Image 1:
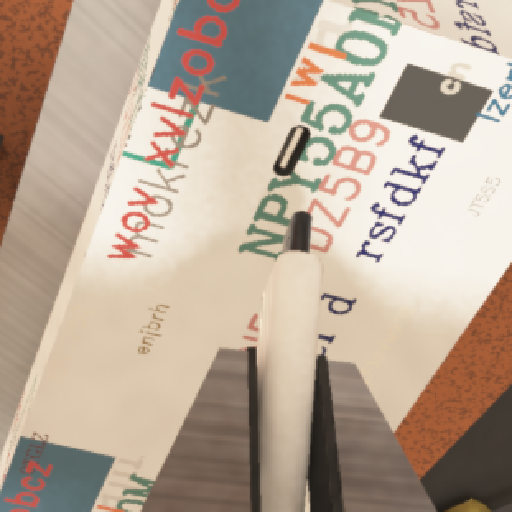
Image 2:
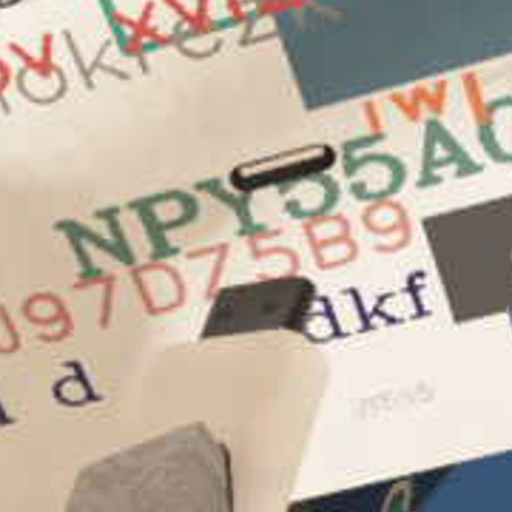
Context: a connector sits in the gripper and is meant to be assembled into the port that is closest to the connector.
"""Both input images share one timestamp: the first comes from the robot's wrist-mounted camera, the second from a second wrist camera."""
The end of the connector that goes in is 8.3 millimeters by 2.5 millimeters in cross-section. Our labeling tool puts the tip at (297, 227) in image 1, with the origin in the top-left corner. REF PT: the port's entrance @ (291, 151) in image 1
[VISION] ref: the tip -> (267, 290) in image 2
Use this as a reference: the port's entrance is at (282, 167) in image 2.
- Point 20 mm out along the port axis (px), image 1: (300, 252)
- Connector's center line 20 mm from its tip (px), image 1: (282, 381)
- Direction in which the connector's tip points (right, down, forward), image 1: [0.12, -0.79, 0.60]
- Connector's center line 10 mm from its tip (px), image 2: (228, 394)
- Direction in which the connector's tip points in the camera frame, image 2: [0.33, -0.61, 0.72]
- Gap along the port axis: 12 mm
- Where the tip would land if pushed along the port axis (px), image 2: (256, 188)
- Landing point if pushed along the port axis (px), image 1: (293, 168)
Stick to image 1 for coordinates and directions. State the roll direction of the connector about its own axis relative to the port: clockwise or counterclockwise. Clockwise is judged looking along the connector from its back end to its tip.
Counterclockwise
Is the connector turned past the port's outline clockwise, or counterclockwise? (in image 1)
counterclockwise
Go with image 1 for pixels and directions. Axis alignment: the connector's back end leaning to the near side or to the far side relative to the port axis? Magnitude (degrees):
Far side, 18 degrees
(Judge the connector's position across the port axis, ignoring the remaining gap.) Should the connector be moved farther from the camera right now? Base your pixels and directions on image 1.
No
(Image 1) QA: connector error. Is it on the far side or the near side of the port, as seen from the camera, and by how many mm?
Far side, 3 mm
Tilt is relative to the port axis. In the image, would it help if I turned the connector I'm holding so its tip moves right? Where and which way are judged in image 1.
No
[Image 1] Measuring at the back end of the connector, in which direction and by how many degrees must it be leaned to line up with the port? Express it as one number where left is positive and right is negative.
-9°
